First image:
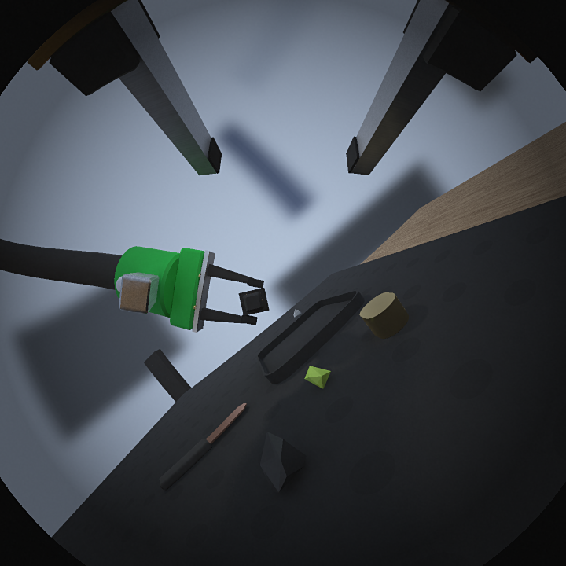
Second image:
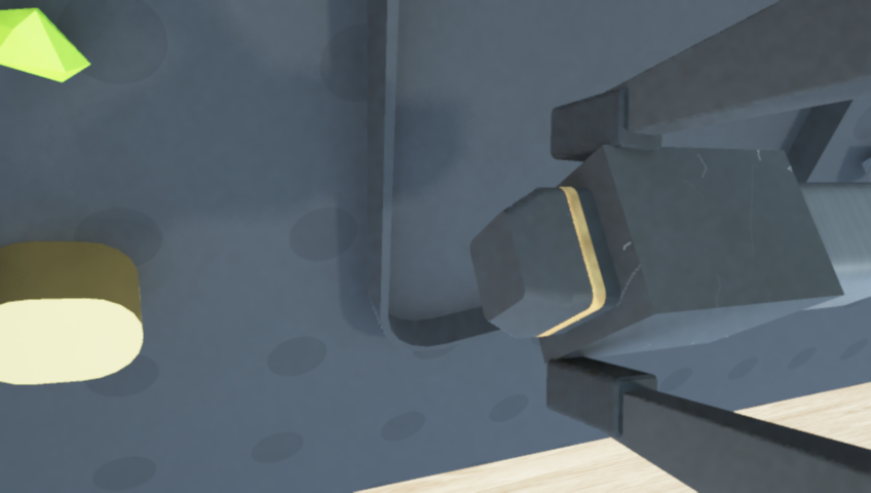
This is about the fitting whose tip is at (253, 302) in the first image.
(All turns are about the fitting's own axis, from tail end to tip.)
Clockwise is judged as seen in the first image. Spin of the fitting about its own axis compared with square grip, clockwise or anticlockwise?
anticlockwise
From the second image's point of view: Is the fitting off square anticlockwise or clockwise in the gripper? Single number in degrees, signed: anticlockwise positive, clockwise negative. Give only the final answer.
23
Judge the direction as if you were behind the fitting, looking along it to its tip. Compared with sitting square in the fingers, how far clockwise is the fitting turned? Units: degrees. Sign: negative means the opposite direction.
23
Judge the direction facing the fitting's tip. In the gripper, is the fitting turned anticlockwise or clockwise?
anticlockwise
